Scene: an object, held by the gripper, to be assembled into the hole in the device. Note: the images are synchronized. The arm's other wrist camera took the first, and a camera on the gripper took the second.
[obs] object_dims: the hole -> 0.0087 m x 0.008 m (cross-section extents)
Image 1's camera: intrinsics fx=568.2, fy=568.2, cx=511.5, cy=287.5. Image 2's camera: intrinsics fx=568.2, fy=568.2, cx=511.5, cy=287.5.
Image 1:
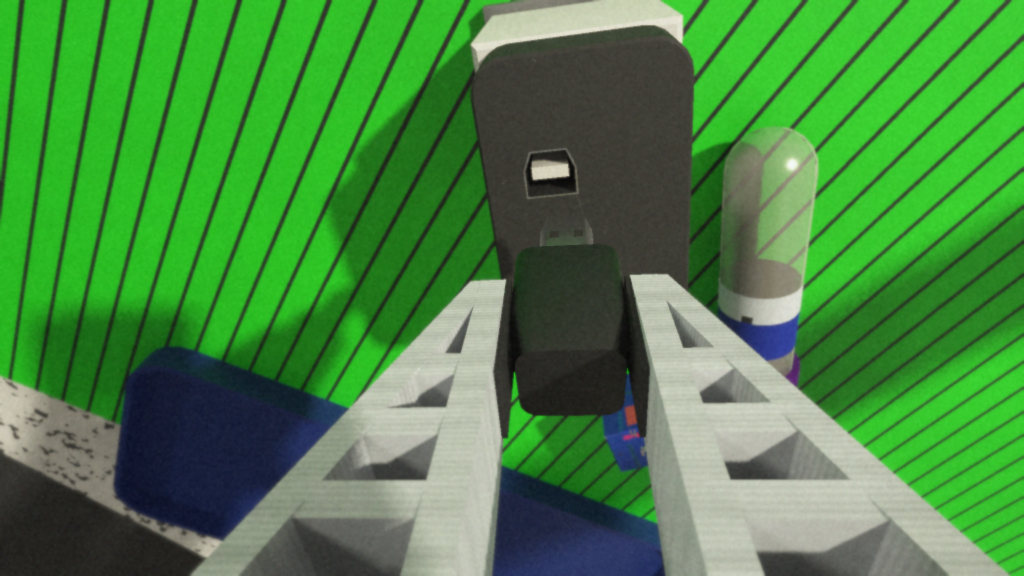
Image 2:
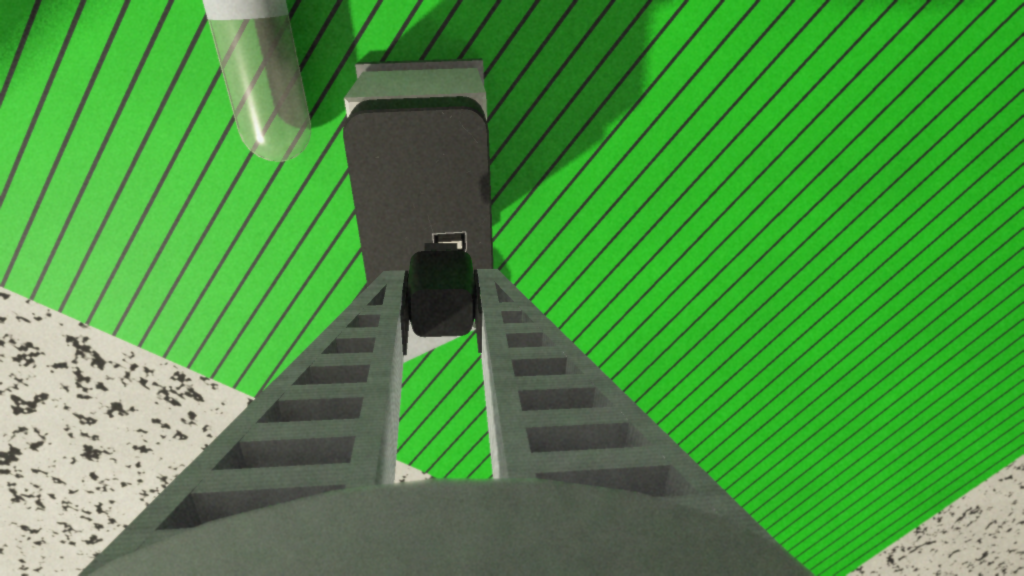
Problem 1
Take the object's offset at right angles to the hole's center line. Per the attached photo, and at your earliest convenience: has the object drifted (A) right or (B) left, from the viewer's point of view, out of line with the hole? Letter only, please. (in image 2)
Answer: B

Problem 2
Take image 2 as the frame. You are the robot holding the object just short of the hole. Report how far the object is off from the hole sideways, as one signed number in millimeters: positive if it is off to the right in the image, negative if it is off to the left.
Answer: -2.4 mm

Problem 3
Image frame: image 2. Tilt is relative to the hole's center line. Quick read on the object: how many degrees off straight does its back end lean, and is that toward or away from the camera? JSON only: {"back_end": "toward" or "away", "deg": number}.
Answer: {"back_end": "toward", "deg": 5}

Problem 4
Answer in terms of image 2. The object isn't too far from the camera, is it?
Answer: No, it isn't.

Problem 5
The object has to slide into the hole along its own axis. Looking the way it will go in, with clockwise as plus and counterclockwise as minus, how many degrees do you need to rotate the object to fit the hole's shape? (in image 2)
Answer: -3°

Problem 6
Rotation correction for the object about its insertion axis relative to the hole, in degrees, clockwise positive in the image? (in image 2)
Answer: -3
